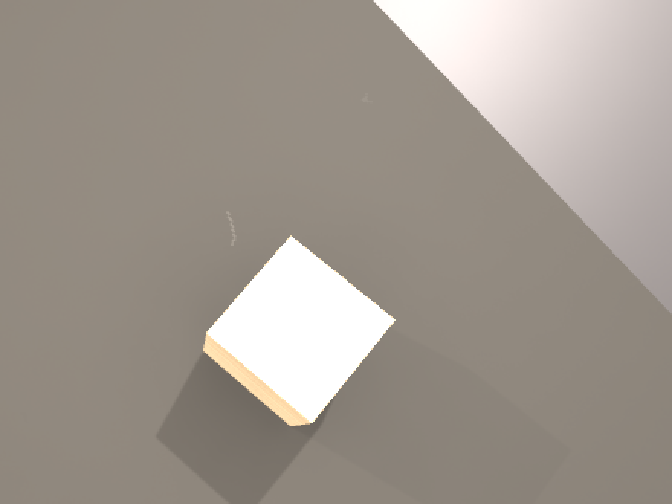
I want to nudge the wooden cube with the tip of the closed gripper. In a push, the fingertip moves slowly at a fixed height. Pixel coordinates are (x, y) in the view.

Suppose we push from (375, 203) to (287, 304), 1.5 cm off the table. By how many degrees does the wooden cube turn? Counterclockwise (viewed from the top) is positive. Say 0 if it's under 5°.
34
